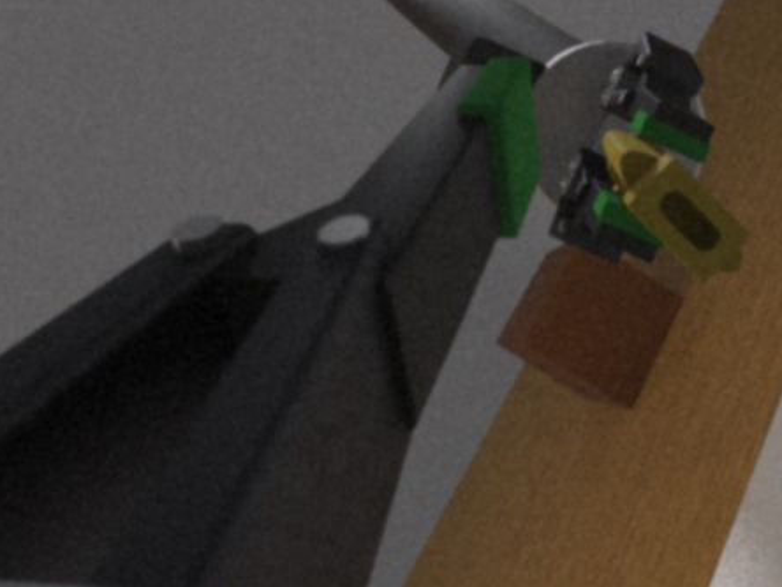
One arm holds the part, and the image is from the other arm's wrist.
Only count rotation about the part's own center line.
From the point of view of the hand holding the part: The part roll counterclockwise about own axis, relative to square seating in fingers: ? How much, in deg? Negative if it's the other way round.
20
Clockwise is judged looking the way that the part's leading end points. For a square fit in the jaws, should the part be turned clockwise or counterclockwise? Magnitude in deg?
clockwise, 20°
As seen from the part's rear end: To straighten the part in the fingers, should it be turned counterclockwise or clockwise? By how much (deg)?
clockwise, 20°
